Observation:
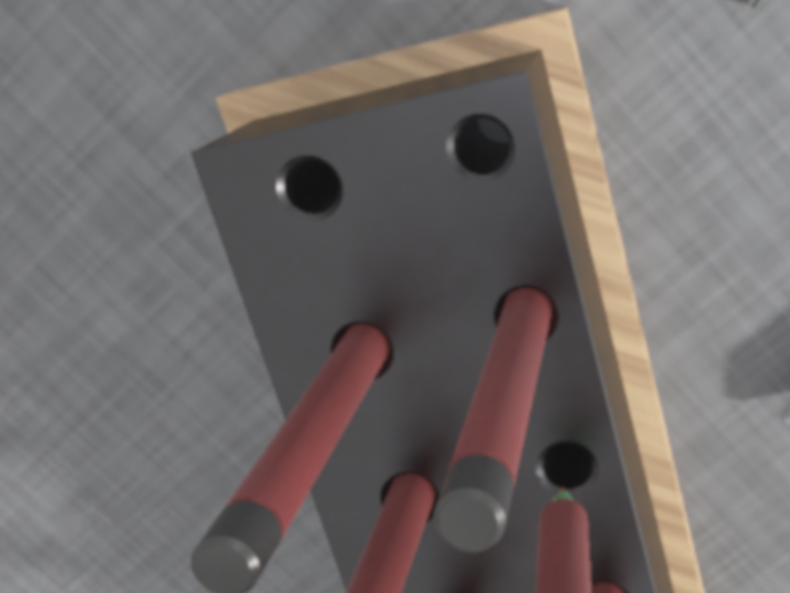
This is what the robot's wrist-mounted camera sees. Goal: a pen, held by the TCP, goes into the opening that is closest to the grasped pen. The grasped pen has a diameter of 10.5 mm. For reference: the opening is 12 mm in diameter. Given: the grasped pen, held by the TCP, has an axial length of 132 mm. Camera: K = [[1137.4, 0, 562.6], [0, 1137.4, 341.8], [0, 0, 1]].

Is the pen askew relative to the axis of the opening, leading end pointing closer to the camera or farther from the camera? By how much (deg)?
5 deg farther

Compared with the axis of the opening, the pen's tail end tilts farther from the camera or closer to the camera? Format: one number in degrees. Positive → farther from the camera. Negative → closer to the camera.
-5

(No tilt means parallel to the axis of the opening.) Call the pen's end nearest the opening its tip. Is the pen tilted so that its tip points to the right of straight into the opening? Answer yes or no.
no

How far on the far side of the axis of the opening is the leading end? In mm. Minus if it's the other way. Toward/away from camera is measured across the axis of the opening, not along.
+4.2
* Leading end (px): (563, 489)
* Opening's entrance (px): (567, 468)
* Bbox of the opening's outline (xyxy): [541, 445, 593, 491]
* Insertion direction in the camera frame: [0.06, -0.35, 0.94]
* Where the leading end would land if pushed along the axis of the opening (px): (563, 484)
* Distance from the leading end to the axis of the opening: 4.2 mm
